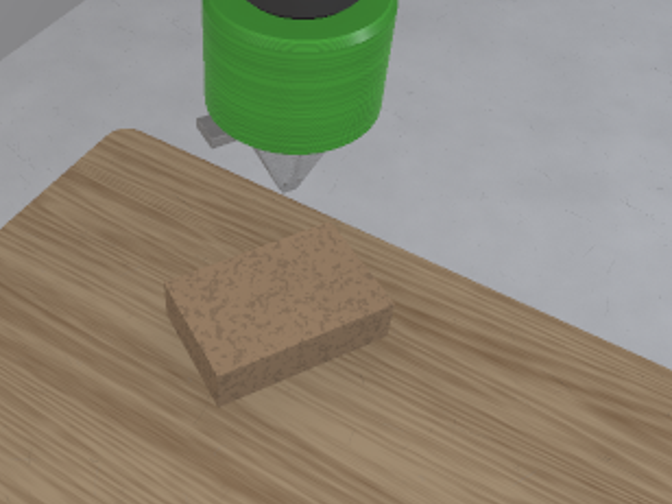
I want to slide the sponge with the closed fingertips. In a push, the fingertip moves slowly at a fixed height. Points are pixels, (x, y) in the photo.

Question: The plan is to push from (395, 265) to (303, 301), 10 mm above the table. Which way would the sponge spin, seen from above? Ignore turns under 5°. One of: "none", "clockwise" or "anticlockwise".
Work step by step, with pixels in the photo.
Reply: In the photo, it goes mostly left.
The center of mass is at (277, 309).
The push's line passes through the center of mass.
Pushing left, through the center of mass, slides it with almost no turn.
Answer: none
